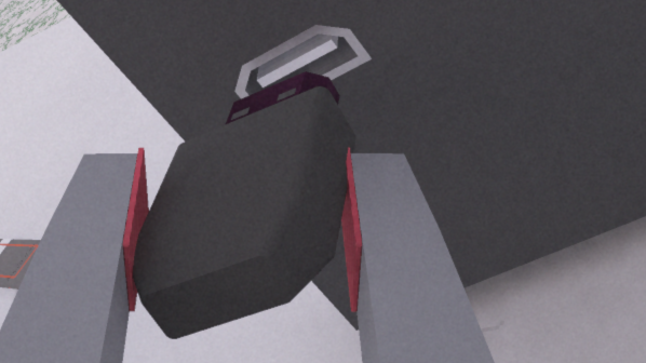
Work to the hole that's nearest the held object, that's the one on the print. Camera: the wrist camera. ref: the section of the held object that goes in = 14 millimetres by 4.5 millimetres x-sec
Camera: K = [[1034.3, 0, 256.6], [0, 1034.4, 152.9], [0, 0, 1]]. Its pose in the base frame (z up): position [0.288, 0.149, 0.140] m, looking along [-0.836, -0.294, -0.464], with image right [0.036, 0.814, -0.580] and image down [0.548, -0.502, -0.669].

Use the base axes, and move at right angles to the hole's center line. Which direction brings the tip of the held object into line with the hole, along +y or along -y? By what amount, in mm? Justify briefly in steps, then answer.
Move right ≈ 1.5 mm, along [0.12, 0.75, -0.65]
Move farther from the camera ≈ 0.1 mm, along [-0.10, -0.64, -0.76]
y: 1.5 × 0.75 + 0.1 × -0.64 = 1.1 mm
Final answer: +y, 1.1 mm
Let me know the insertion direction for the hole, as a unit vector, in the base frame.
[-0.99, 0.16, 0.00]
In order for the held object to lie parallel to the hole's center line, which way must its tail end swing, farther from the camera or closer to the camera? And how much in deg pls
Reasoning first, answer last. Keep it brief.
If it were straight, the held object would be seen about 36° from end-on
It's seen about 32° from end-on
Its tail end leans 36 - 32 = 4° closer to the camera, so its tip points farther from the camera
Final answer: Farther, 4 degrees
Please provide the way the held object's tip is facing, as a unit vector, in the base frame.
[-0.98, 0.18, -0.12]
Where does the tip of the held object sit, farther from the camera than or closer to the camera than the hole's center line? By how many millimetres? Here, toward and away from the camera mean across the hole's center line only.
Closer, 0.1 mm
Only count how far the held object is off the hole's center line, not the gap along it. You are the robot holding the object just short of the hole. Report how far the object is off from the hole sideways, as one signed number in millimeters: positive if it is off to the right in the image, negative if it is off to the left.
-1.5 mm
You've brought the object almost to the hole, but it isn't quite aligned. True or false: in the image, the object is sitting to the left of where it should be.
True
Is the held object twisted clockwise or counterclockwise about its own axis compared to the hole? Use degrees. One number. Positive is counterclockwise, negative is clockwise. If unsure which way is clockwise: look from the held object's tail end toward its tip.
-5
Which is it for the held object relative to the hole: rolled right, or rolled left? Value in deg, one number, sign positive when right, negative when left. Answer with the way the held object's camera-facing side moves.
5
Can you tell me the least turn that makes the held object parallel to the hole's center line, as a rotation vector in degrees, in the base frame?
[1, 7, 1]
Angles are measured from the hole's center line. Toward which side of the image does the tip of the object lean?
Right
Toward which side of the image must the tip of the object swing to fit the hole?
Left
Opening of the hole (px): (296, 67)
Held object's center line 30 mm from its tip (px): (227, 261)
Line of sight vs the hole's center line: 34 degrees
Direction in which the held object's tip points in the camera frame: [0.18, -0.54, 0.82]
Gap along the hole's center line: 7.6 mm
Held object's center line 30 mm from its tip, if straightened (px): (254, 284)
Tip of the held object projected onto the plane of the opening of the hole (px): (283, 65)
